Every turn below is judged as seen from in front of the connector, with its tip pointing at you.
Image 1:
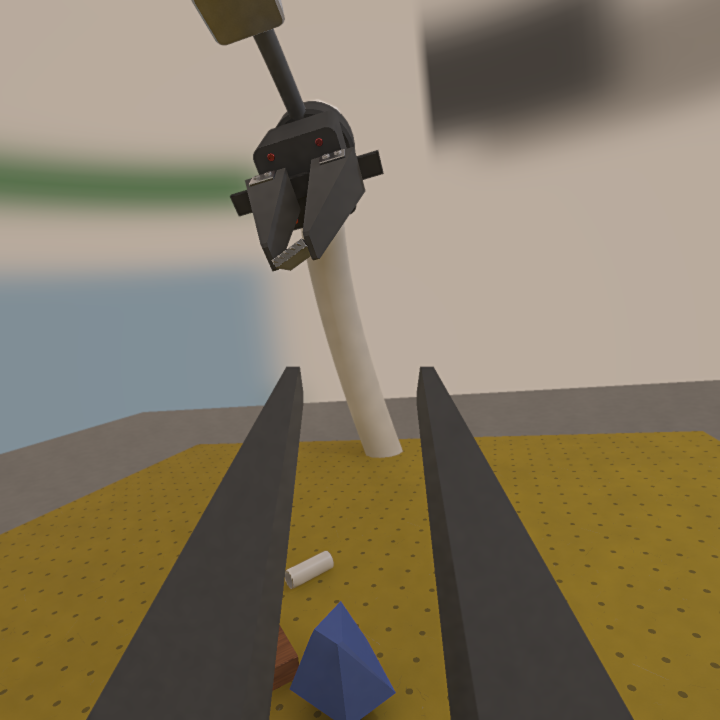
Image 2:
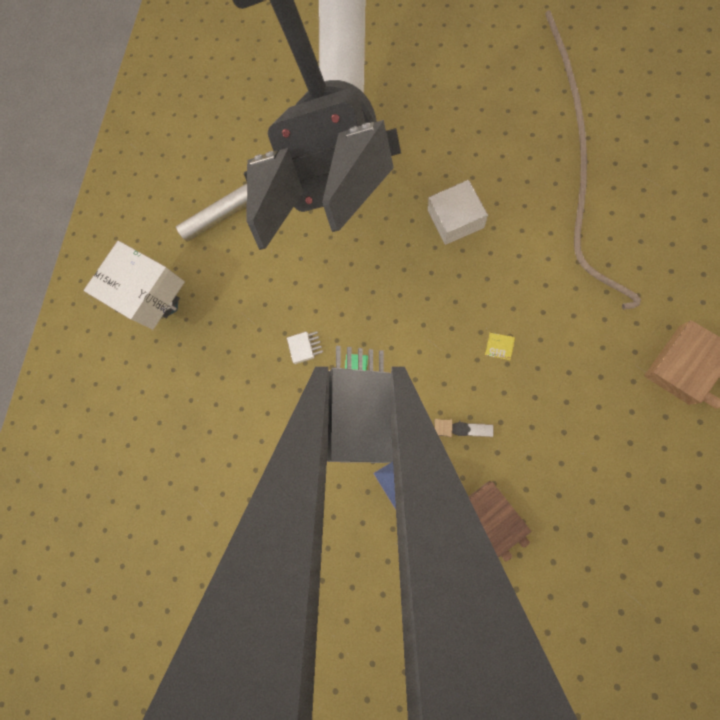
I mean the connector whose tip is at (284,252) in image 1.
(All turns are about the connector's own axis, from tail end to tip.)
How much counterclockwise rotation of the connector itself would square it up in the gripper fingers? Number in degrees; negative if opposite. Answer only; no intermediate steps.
-20.1
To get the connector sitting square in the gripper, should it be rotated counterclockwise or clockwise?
clockwise
